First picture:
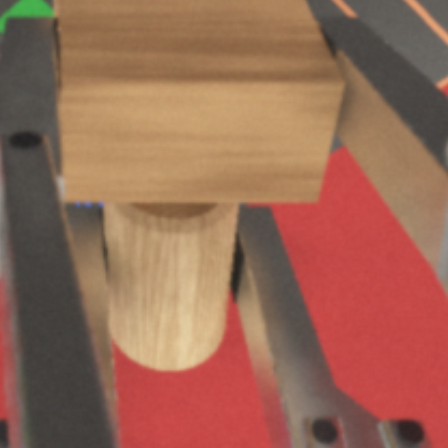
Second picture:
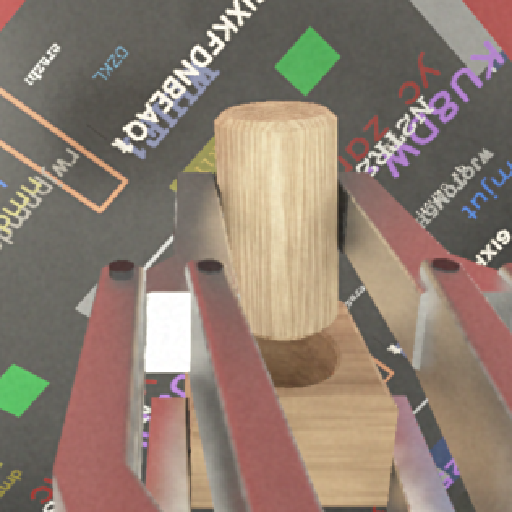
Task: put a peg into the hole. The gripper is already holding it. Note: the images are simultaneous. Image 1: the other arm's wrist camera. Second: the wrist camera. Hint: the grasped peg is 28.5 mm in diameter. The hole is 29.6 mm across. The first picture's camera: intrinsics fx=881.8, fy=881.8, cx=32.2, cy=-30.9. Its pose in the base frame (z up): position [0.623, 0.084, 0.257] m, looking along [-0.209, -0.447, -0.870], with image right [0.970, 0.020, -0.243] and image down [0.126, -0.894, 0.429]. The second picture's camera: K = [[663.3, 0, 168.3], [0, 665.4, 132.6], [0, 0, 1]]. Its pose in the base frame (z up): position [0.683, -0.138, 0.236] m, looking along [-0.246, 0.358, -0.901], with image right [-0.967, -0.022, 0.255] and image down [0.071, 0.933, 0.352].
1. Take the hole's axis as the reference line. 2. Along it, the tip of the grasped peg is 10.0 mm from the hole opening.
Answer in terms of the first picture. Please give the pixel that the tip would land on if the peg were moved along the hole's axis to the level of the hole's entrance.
(175, 135)
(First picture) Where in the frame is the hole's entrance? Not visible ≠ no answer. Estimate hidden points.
(174, 134)
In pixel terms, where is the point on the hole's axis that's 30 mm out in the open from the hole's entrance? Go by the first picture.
(162, 236)
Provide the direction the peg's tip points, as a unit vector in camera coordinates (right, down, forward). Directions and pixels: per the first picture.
[-0.06, -0.82, -0.57]
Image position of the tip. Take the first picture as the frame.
(171, 172)
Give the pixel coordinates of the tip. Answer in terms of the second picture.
(279, 314)
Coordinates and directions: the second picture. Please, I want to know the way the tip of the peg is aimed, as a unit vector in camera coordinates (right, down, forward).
[0.06, 0.97, 0.22]
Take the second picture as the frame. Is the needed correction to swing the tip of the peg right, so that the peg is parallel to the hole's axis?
no
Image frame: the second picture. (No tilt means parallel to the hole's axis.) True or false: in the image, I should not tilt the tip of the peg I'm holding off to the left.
False
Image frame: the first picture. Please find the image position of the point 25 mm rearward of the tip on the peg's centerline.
(168, 248)
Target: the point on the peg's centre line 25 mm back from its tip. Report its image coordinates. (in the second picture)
(277, 221)
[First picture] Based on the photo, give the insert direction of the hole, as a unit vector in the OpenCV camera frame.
[0.00, -0.86, -0.52]
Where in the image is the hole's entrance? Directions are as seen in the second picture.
(278, 348)
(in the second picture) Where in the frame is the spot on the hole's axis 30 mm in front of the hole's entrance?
(284, 241)
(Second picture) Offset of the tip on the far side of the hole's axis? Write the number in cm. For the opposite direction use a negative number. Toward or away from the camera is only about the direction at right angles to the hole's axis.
-0.05
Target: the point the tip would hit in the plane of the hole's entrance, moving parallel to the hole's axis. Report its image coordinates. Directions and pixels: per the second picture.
(277, 349)
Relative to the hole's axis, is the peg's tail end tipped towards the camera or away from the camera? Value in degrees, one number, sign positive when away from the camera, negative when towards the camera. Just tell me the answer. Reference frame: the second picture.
+3
